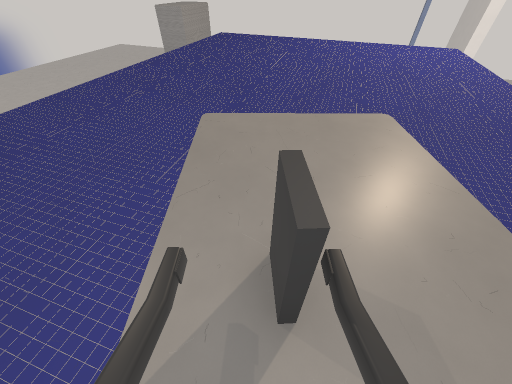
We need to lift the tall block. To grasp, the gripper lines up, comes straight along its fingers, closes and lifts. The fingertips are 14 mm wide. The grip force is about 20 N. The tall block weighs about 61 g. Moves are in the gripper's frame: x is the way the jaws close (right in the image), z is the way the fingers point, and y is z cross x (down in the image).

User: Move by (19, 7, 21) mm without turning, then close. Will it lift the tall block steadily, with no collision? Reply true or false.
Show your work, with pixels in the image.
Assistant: Open fingertips: (223, 232) and (342, 233)
Their height above the table: 43 mm
Way in: clear.
The fingers overlap it by 43 mm from their tips.
Width at the pads: 12 mm
Once gripped, the pads press on it head-on.
Weight: about 61 g
Center of mass: (288, 245)
The pads can hold that.
Answer: true
